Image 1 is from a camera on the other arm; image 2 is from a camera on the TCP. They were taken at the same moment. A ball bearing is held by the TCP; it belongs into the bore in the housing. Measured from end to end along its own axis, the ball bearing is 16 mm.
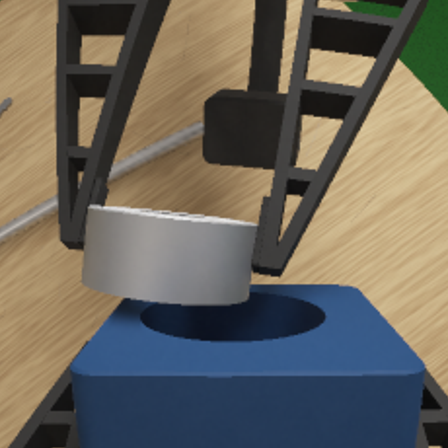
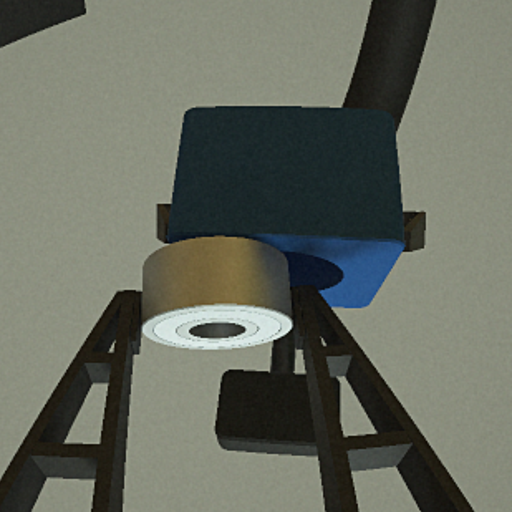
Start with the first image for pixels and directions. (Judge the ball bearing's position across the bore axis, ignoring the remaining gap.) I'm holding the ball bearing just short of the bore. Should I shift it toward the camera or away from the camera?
I should shift it toward the camera.
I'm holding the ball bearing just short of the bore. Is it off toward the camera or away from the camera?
It's off away from the camera.
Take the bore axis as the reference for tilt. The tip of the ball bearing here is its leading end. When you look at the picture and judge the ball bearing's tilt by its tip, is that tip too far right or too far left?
The tip is too far left.
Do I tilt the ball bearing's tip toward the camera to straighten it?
No.
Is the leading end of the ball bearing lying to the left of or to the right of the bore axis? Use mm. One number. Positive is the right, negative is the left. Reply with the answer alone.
-13.8
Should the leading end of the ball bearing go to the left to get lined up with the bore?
no
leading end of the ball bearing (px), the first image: [165, 287]
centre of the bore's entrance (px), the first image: [232, 312]
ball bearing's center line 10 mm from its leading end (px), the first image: [170, 241]
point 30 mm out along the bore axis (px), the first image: [232, 157]
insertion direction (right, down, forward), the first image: [-0.01, 0.96, 0.29]
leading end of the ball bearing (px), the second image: [215, 270]
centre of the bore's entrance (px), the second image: [275, 274]
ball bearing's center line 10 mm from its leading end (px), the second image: [216, 308]
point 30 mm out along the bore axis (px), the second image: [269, 387]
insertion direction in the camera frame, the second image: [0.09, -0.96, 0.28]
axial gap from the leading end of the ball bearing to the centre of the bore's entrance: 2.8 mm
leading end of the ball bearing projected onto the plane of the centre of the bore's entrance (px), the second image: [216, 259]
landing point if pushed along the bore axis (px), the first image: [165, 300]
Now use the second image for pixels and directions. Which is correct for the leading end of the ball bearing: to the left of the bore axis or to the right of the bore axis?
left
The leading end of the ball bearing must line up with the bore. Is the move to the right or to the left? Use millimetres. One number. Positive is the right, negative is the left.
15.7
